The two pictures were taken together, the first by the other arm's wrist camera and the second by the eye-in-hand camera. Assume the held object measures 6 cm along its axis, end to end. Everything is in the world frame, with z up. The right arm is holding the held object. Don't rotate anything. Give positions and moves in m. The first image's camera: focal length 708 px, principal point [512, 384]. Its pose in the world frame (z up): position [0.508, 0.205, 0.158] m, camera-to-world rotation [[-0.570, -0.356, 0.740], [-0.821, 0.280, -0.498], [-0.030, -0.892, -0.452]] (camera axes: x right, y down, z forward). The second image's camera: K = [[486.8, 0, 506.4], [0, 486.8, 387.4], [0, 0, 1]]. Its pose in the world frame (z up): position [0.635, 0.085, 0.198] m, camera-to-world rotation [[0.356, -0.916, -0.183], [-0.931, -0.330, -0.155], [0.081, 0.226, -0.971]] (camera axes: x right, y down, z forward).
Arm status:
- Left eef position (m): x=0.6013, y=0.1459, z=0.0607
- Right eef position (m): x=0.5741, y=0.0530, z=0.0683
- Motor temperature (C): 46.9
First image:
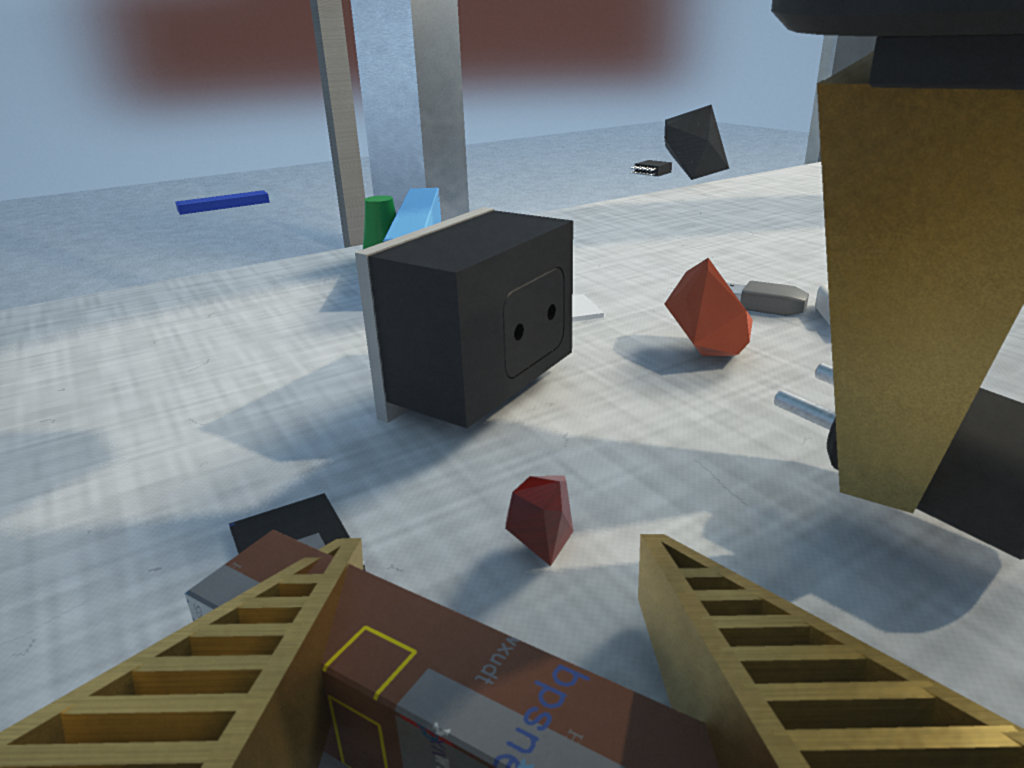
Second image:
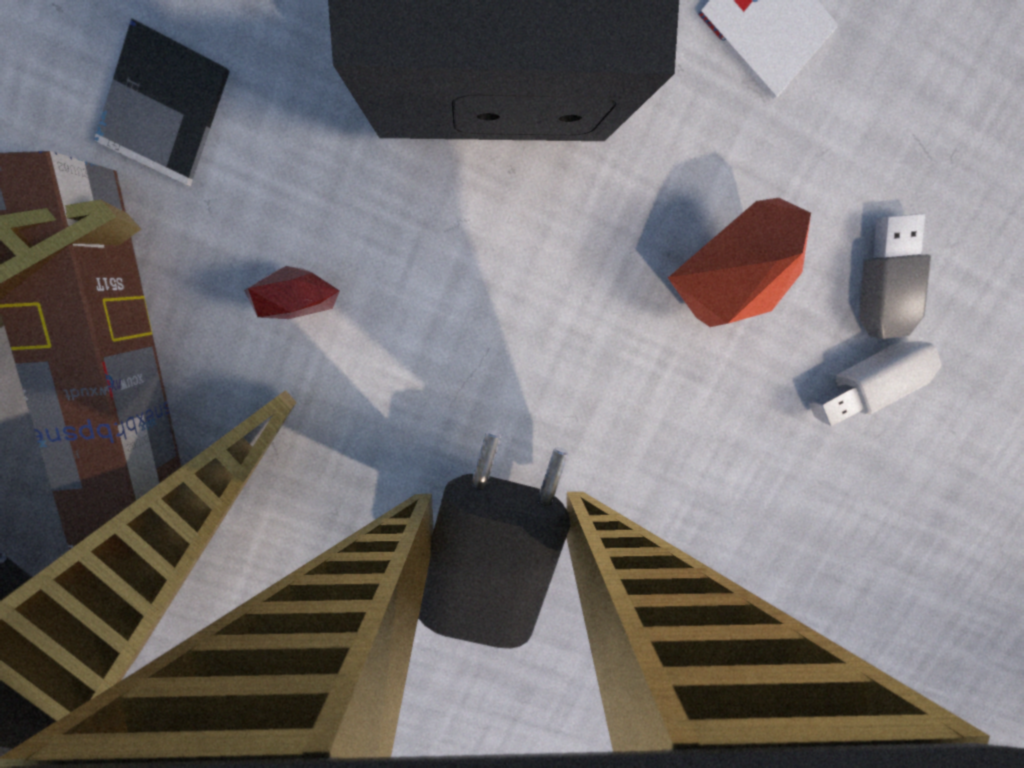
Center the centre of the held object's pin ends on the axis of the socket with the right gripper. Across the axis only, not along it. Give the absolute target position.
x=0.5741, y=0.0530, z=0.0694
